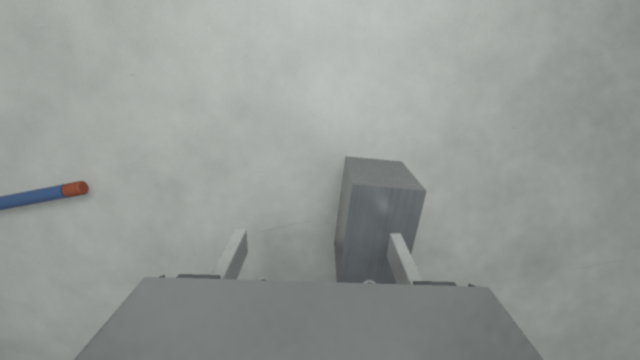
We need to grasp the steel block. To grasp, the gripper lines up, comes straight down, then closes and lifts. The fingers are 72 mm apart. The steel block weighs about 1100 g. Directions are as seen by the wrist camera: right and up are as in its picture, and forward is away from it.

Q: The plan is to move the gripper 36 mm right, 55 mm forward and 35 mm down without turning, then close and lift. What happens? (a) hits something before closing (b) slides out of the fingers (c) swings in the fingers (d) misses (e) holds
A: d

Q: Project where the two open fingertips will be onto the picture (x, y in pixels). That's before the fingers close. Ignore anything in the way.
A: (318, 275) and (421, 278)
